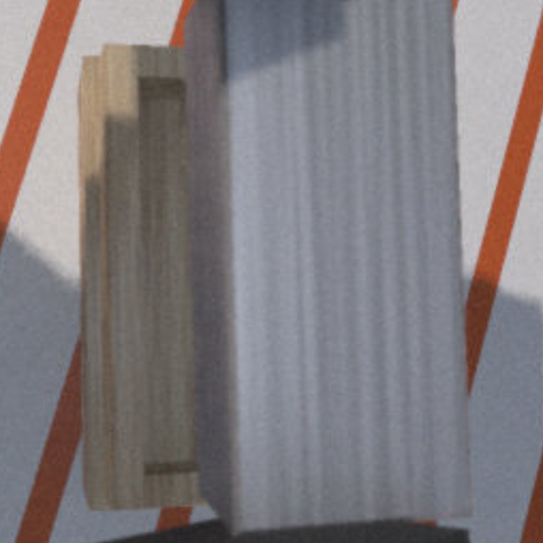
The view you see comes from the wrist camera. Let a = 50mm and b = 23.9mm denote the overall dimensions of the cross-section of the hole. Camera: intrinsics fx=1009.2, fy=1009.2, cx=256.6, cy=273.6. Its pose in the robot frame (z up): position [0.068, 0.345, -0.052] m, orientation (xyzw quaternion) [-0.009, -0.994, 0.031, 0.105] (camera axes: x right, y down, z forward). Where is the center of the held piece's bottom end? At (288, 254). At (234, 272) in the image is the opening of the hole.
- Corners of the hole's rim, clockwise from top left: (137, 76), (319, 81), (330, 465), (144, 475)
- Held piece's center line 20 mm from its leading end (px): (347, 242)
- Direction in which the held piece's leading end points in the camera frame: [-0.21, 0.03, 0.98]
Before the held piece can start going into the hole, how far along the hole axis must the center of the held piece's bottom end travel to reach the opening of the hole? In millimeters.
Can't tell exactly from nearly end-on: roughly 24 to 37 mm. A side view would settle it.
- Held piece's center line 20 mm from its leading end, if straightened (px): (347, 234)
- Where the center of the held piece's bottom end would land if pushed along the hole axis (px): (237, 272)
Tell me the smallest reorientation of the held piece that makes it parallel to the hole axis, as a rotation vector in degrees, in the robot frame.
[2, 0, 0]
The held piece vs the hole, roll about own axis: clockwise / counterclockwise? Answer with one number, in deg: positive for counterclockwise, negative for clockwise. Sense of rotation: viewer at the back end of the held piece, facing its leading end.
+1
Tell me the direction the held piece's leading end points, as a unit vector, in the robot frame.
[0.00, -0.04, -1.00]
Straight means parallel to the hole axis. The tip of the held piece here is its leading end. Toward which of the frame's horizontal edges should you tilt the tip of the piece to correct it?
Toward the bottom edge
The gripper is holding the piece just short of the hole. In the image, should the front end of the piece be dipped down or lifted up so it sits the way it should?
down
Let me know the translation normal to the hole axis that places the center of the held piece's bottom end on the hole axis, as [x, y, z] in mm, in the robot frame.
[0.4, 0.0, 0.0]
